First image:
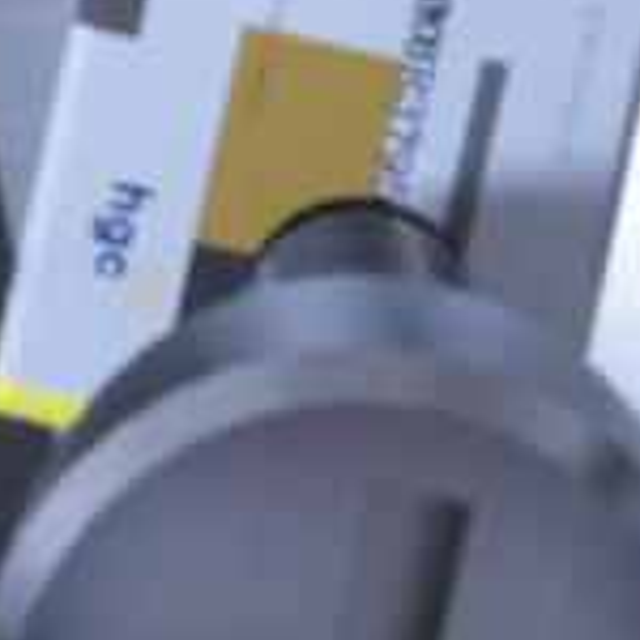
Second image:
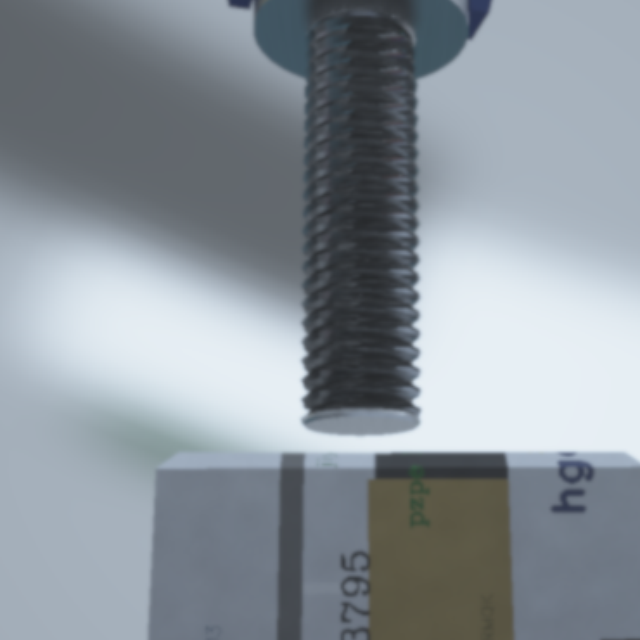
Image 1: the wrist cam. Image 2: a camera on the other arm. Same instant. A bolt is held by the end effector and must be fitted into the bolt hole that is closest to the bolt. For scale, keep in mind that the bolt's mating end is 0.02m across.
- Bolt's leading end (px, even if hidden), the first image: (357, 329)
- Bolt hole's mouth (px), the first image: (357, 316)
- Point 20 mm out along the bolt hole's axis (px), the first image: (358, 373)
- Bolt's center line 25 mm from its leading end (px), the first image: (357, 409)
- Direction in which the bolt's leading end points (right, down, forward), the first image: [0.02, -0.01, 1.00]
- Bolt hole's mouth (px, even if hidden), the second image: (358, 511)
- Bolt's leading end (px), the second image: (361, 426)
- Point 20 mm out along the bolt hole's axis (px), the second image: (358, 388)
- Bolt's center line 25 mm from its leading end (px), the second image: (361, 278)
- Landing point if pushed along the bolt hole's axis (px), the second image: (361, 510)
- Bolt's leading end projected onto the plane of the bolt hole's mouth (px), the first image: (357, 293)
